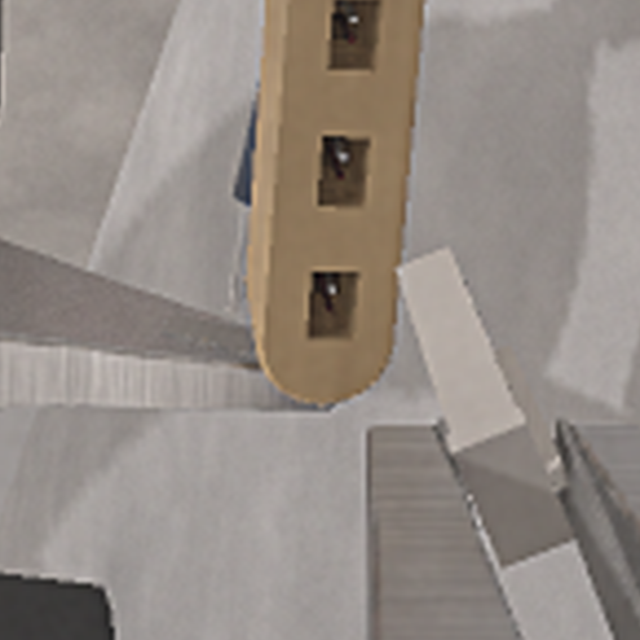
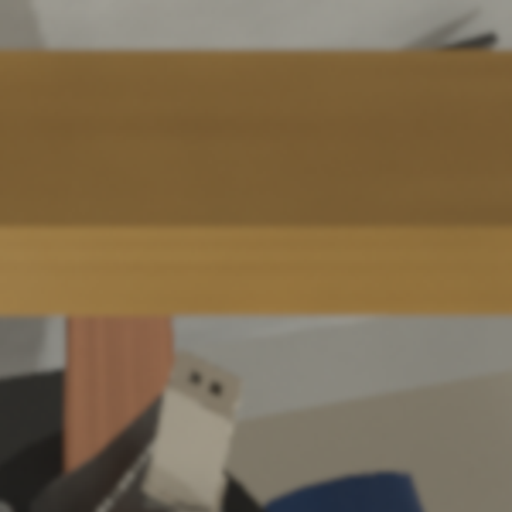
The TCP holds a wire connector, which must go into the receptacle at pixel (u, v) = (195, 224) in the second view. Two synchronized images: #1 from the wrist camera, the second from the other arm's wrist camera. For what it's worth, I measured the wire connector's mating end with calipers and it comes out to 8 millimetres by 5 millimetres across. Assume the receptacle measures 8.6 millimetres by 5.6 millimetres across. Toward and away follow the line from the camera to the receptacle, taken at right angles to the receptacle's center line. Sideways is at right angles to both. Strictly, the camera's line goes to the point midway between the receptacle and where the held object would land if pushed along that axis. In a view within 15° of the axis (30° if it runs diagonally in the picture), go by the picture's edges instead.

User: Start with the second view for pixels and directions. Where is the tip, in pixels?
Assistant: [205, 383]
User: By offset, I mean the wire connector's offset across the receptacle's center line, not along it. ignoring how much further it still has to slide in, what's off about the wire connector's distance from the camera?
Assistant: it's too far
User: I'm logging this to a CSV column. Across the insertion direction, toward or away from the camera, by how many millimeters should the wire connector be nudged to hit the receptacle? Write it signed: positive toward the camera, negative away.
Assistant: 3.8
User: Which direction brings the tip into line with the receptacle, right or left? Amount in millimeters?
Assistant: 4.4 mm left
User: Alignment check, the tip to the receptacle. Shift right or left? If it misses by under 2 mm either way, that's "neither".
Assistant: Left
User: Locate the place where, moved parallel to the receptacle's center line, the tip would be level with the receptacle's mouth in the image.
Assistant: [250, 203]
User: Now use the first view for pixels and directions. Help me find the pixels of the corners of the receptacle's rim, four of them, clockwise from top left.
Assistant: [322, 136], [370, 137], [364, 208], [316, 206]
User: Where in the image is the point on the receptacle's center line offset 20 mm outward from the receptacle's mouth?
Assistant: [372, 250]
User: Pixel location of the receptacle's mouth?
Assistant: [343, 172]
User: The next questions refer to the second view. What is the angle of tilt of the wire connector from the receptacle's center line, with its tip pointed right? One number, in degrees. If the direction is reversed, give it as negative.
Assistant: -1
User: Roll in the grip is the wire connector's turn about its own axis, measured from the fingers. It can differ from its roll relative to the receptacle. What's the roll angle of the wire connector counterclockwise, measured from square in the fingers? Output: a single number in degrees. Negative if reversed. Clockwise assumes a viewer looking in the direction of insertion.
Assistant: 24
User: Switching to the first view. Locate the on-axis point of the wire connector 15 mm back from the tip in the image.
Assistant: [472, 387]
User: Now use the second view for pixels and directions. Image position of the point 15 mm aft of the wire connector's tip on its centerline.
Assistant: [193, 440]
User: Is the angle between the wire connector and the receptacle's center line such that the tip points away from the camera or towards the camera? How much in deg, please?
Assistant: 2° away
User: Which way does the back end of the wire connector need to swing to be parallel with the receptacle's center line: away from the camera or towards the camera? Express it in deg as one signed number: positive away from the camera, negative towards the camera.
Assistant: 2
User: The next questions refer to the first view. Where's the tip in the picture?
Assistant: [438, 294]
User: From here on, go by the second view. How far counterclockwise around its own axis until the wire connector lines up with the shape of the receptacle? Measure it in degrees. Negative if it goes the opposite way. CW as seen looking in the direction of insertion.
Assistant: -27
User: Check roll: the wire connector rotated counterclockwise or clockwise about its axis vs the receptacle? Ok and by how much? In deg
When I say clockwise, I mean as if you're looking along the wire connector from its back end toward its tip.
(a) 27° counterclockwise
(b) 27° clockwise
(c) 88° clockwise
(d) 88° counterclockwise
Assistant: a
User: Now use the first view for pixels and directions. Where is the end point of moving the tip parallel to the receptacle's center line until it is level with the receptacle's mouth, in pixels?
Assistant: [364, 127]
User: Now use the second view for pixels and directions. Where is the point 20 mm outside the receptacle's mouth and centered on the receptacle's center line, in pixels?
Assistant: [176, 322]
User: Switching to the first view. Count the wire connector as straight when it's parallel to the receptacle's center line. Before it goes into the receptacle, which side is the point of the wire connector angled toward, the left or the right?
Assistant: It's angled toward the right.
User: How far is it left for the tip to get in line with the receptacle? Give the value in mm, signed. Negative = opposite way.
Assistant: 4.1
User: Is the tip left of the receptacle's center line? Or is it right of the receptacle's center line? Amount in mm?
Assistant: 4.1 mm right
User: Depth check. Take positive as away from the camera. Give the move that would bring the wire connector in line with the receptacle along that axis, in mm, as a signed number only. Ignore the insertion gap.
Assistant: +4.1
